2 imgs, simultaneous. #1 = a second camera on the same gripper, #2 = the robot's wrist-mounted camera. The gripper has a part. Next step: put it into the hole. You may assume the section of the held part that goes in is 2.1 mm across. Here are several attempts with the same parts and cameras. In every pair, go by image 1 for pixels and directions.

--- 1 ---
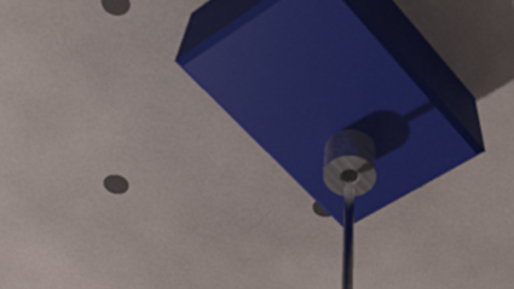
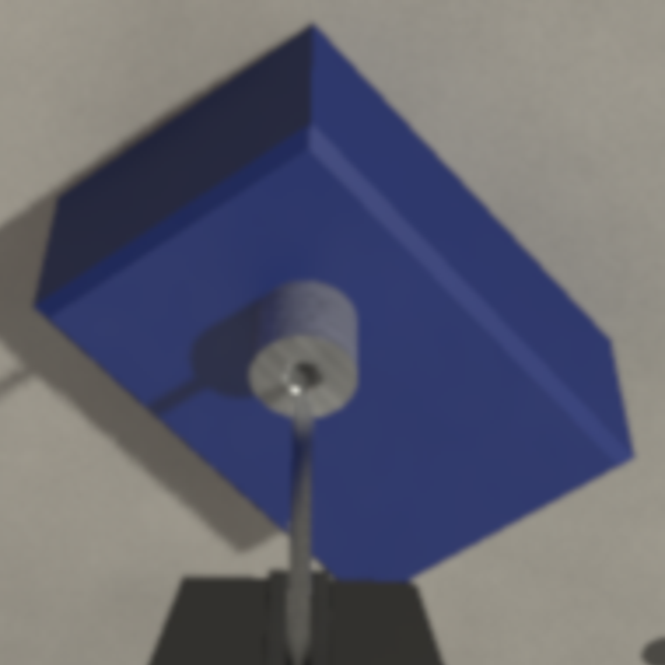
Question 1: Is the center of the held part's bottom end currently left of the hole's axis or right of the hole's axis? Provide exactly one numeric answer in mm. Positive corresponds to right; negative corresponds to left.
0.0
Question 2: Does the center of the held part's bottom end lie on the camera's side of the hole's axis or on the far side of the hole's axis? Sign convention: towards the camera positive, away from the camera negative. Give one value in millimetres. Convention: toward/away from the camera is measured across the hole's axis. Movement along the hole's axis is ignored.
0.0
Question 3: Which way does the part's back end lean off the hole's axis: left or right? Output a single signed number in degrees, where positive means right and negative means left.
0
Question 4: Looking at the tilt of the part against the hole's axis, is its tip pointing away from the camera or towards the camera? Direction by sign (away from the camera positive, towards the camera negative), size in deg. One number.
0
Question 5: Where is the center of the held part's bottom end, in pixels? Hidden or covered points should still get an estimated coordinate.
[349, 179]
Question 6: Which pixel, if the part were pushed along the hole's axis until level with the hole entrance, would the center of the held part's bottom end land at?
[349, 176]

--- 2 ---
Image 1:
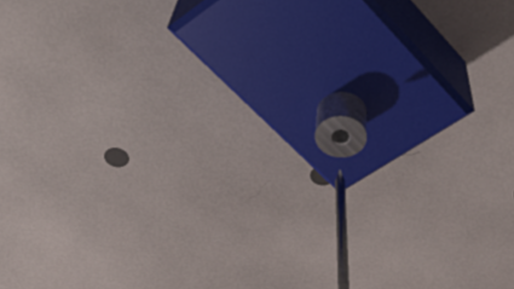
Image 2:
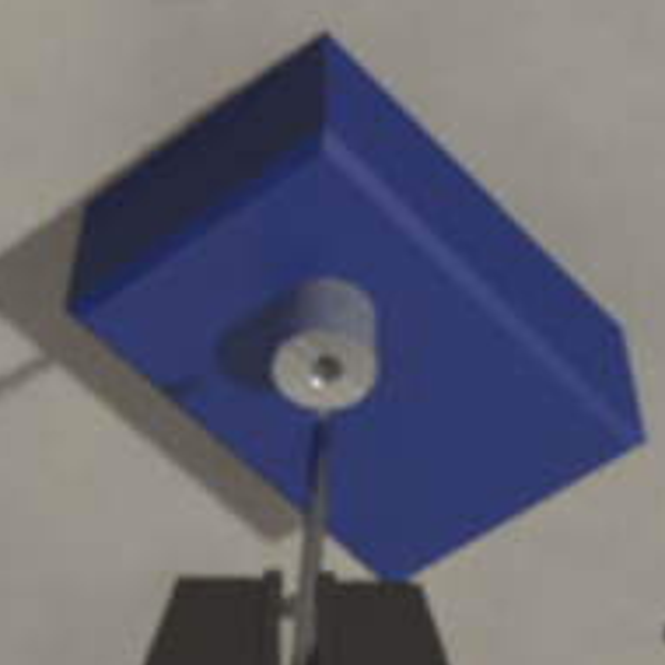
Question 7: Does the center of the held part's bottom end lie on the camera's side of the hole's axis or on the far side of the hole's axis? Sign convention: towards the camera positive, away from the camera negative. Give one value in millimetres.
-2.2
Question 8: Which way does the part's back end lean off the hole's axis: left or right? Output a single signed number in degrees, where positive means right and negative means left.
3
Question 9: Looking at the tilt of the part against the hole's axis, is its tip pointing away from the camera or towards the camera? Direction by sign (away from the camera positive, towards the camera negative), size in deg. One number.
-5
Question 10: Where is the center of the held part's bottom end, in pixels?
[339, 170]
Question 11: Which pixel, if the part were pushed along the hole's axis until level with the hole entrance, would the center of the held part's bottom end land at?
[340, 145]

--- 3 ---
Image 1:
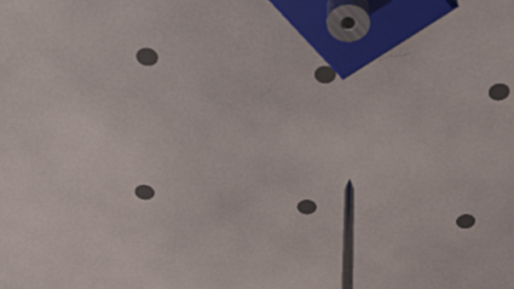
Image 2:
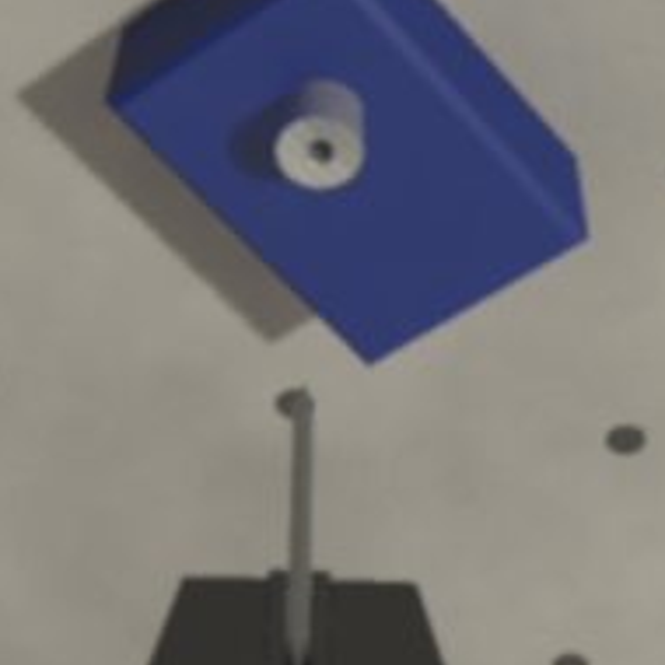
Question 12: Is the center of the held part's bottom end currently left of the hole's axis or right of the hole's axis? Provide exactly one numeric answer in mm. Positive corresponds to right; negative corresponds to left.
-0.4
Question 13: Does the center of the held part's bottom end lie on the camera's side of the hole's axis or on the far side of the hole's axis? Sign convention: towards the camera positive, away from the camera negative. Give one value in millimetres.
-6.9
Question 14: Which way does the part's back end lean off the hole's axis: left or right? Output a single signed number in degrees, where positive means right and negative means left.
-2
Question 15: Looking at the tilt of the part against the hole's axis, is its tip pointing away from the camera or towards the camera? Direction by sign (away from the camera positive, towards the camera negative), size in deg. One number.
0
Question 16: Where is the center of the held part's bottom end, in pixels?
[349, 179]
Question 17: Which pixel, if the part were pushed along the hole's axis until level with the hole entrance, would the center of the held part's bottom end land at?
[347, 46]
